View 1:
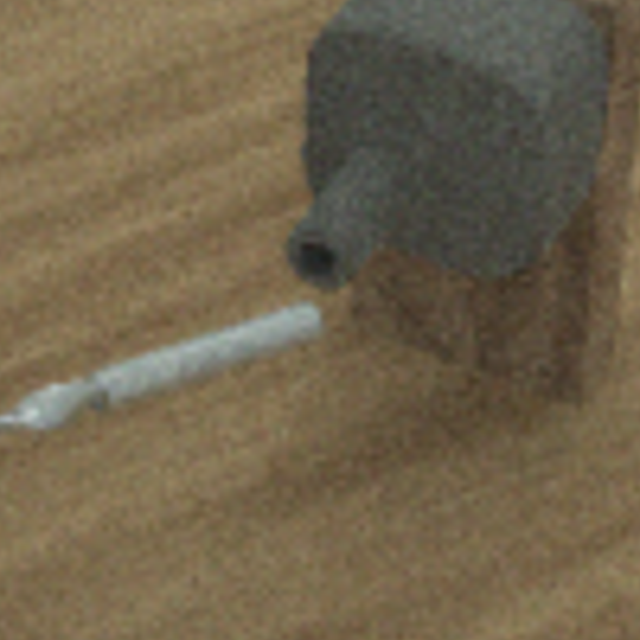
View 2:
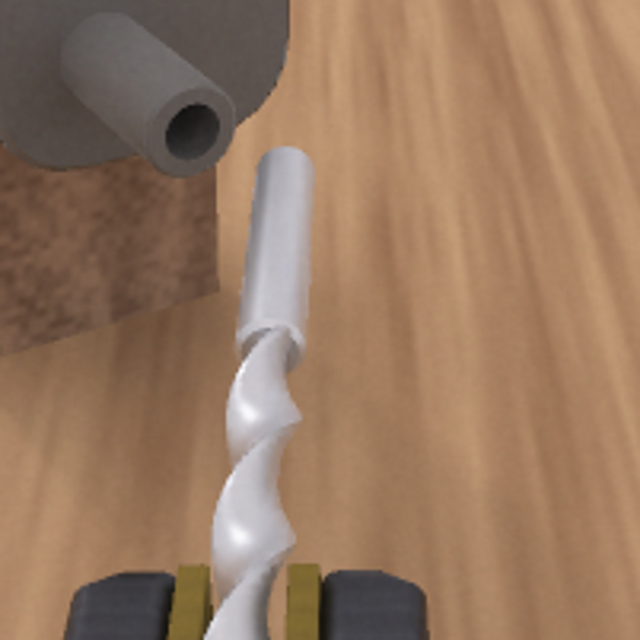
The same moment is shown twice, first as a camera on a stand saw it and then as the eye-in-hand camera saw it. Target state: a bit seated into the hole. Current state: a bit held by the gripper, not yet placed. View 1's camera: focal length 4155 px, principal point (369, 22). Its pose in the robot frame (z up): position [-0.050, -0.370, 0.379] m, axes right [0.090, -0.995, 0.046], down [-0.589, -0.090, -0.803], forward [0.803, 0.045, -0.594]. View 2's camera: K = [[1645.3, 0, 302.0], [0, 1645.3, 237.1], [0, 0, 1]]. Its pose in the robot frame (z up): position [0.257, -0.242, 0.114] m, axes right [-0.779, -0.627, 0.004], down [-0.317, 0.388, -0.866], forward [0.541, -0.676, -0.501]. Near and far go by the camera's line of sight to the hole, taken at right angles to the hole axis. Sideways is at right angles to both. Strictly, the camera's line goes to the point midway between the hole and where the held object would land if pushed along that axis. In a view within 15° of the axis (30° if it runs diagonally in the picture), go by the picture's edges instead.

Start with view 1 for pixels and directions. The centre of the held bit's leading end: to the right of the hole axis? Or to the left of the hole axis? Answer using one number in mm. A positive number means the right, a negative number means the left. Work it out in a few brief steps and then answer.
Leading end at (314, 320), hole at (316, 260)
Gap along the axis ≈ 9.5 mm
Pushed straight in, it lands at (348, 277)
Its miss has a component of 35.4 px to the right
Scale that way ≈ 7.98 px/mm
Offset = 35.4 / 7.98 = 4.4 mm
Answer: 4.4

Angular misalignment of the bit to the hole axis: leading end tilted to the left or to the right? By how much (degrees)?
30° right
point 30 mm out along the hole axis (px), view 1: (205, 400)
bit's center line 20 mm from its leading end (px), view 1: (174, 367)
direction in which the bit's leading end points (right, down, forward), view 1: [0.84, -0.25, 0.47]
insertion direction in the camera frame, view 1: [0.44, -0.52, 0.74]
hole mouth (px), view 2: (192, 132)
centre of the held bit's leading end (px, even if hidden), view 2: (285, 170)
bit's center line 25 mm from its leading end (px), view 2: (273, 310)
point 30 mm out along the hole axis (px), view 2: (365, 278)
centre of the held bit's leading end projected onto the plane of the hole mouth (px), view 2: (235, 130)

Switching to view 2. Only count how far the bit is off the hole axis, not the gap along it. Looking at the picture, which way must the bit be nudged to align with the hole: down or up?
Down

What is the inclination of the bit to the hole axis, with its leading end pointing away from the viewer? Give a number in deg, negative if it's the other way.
25

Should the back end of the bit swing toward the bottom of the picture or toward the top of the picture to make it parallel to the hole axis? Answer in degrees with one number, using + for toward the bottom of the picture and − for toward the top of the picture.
-21
